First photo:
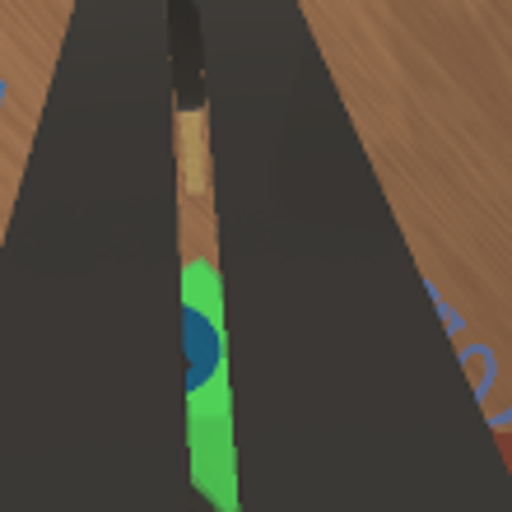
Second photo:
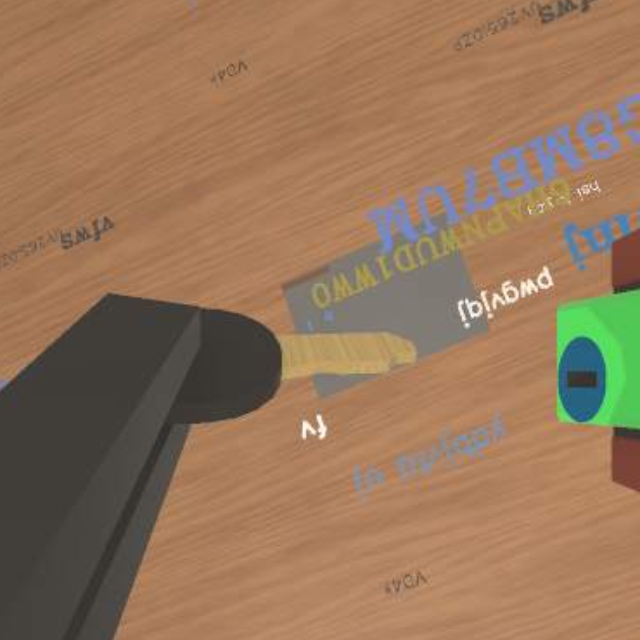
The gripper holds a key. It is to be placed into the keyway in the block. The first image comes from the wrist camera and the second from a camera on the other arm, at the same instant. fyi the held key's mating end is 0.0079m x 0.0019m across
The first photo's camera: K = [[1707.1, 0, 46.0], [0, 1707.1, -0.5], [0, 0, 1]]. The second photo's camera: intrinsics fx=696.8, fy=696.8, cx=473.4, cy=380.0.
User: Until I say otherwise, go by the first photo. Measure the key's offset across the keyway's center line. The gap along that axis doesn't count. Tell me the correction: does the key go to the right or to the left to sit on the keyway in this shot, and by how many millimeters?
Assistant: To the left, 3.4 millimeters
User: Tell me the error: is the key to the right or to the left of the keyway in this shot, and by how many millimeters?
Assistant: To the right, 3.4 millimeters
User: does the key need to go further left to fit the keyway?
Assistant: yes
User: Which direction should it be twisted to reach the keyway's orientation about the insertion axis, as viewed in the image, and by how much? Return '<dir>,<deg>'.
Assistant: counterclockwise,36
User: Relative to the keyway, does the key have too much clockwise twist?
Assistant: Yes.
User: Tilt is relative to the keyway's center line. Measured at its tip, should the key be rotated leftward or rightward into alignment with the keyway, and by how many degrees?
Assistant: Leftward, 3°
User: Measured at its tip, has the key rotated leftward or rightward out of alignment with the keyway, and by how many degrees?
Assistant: Rightward, 3°
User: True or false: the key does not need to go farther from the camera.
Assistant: True
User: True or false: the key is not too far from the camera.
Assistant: False
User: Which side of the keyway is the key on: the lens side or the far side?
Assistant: the far side
